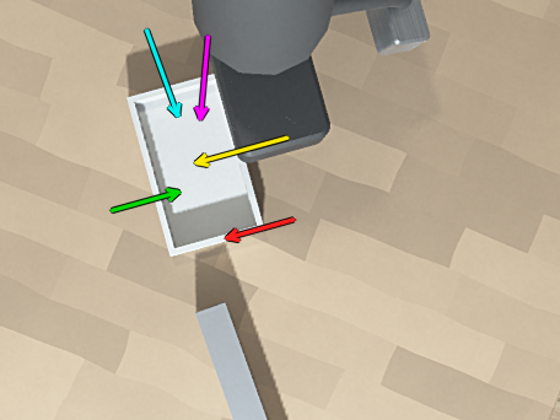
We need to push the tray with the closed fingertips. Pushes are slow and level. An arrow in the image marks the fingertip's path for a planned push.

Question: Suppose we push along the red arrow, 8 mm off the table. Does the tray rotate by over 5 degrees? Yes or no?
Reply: Yes
